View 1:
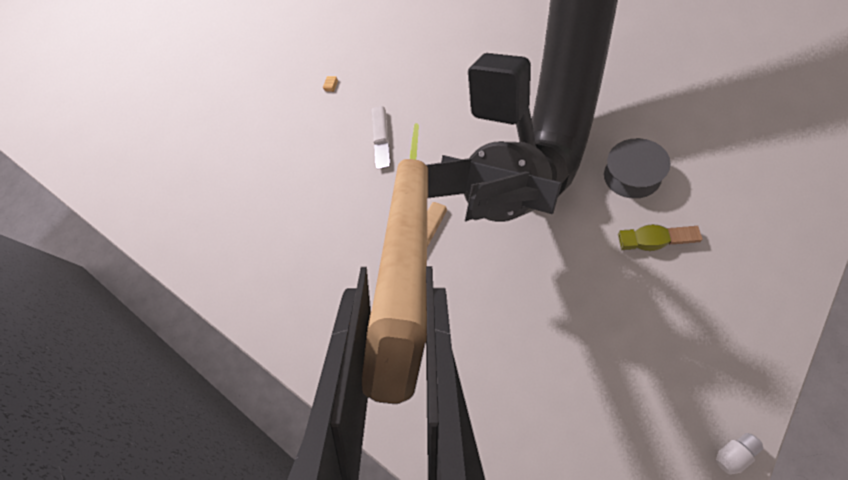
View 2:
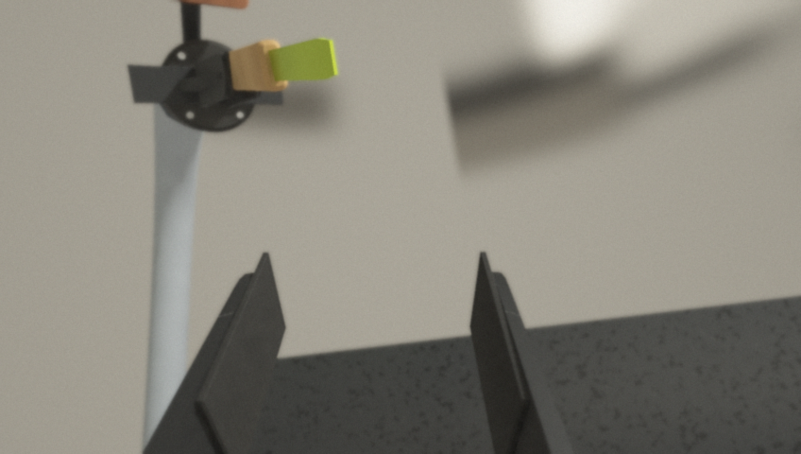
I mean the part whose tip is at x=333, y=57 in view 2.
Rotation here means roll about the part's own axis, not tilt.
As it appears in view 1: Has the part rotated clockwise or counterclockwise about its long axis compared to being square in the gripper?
clockwise
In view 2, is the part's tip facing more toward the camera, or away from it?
toward
